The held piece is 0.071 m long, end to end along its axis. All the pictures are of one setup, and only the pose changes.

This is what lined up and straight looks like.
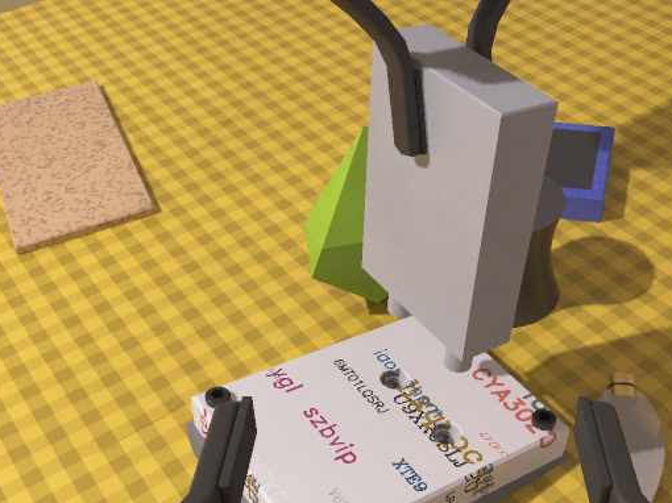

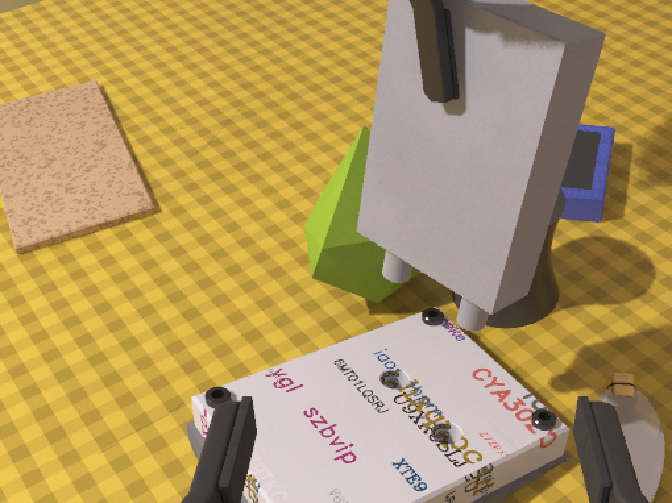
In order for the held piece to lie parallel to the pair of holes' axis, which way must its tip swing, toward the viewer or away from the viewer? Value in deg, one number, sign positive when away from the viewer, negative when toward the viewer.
+4
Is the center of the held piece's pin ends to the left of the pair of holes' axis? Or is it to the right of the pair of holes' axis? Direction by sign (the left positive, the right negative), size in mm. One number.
+0.1
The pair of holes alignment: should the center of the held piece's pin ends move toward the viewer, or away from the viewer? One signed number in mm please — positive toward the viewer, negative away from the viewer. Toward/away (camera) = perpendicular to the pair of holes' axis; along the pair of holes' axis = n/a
+0.4
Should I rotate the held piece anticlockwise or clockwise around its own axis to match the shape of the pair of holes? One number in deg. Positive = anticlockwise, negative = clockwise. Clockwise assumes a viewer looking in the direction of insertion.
-13
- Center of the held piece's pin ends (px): (432, 299)
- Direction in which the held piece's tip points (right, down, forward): [-0.17, 0.76, 0.63]
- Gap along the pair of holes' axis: 36.3 mm

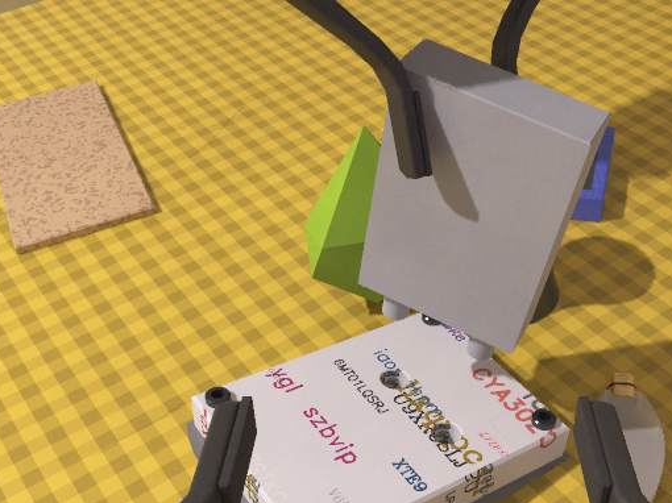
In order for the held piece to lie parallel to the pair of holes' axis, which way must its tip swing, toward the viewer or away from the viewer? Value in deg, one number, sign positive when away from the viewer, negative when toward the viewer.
-6
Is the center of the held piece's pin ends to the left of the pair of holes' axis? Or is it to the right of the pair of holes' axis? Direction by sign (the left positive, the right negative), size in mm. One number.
-2.0
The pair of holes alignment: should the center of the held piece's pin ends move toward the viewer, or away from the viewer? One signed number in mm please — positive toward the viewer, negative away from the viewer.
+5.5
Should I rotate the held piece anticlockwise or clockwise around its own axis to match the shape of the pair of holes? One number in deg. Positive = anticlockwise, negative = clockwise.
-30
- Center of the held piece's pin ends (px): (436, 332)
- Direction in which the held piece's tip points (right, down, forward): [-0.17, 0.64, 0.75]
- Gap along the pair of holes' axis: 22.1 mm

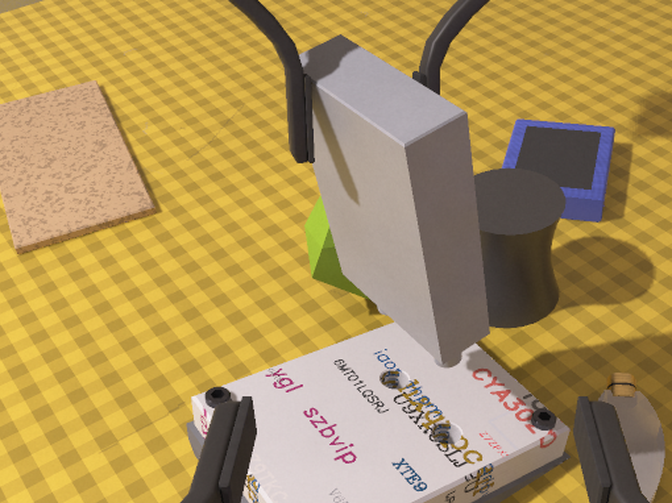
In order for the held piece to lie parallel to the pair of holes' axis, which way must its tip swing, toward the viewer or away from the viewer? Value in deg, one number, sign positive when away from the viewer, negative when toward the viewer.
-9
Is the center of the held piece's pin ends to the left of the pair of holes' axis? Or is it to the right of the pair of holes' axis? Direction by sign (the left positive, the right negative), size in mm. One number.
+2.6
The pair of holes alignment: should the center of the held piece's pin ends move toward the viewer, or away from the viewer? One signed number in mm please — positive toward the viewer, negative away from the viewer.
+1.2
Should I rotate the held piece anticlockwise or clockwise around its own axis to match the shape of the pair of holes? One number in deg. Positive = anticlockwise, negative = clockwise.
-1
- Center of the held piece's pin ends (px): (418, 332)
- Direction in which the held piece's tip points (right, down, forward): [0.14, 0.62, 0.77]
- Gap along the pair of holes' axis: 24.8 mm

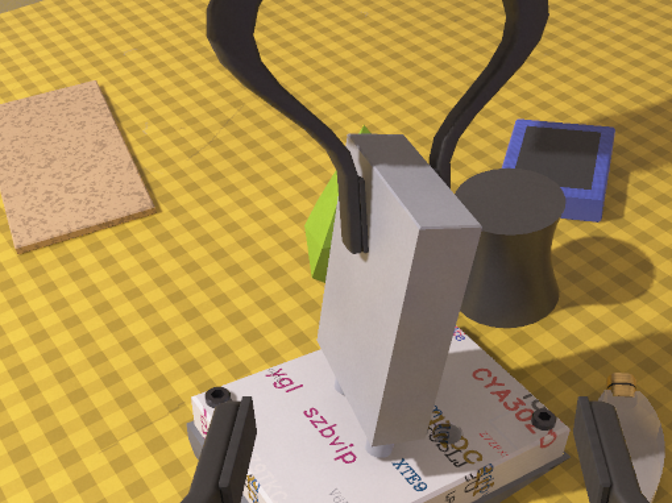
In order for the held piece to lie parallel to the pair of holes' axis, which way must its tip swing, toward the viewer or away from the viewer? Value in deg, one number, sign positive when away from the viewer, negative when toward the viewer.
+4
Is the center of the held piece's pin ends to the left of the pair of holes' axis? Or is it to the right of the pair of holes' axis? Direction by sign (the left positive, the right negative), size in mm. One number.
+15.6
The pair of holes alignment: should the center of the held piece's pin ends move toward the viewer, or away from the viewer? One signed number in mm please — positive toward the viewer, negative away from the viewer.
-8.0
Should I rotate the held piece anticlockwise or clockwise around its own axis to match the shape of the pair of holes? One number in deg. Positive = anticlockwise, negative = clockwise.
+13
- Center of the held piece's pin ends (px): (361, 418)
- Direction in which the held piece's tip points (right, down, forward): [-0.19, 0.76, 0.62]
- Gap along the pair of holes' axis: 0.7 mm

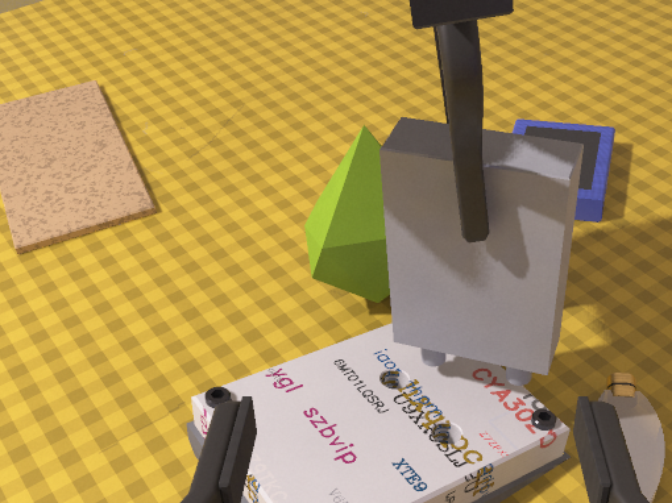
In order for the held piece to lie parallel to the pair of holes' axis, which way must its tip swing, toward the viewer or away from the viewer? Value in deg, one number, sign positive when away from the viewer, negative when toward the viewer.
-6
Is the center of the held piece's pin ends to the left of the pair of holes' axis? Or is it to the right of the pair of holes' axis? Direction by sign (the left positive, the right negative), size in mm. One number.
-13.9
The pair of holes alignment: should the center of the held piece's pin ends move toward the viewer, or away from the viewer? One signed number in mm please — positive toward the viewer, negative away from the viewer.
+12.3
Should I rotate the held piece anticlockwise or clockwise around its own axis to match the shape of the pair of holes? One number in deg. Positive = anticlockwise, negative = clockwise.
-36
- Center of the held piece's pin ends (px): (475, 368)
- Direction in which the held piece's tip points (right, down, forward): [0.03, 0.67, 0.74]
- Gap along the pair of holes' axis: 5.7 mm

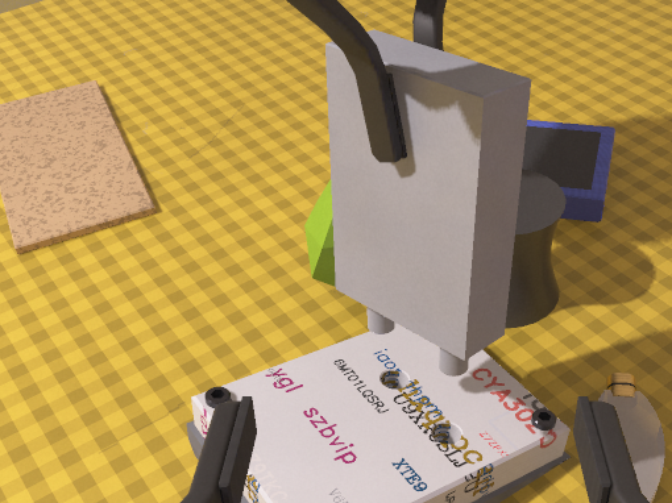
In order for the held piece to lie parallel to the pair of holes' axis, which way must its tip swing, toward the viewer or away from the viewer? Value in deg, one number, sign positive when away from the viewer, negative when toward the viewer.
+4
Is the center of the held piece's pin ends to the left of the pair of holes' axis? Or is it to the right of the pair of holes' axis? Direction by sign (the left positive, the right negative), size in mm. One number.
+2.8
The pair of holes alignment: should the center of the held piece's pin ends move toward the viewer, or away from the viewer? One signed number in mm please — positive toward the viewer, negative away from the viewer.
-6.0
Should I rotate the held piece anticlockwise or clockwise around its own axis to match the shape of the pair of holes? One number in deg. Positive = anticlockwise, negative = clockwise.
-11
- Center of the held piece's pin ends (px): (416, 347)
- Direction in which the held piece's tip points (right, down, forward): [-0.02, 0.78, 0.63]
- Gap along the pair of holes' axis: 25.4 mm

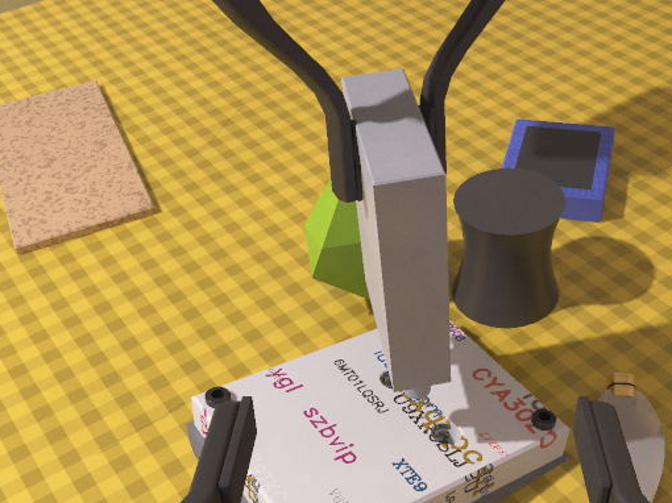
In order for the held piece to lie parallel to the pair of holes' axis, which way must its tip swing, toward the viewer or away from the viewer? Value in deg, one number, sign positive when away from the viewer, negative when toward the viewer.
-6
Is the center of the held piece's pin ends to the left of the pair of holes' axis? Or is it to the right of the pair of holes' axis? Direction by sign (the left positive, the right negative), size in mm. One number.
+4.8
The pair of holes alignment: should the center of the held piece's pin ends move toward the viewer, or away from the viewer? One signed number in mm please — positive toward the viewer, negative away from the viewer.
+4.7
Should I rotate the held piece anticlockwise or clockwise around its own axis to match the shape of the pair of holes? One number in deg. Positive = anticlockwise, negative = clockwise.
+24
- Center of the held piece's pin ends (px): (407, 357)
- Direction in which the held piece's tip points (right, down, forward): [0.05, 0.66, 0.75]
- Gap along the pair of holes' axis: 12.9 mm
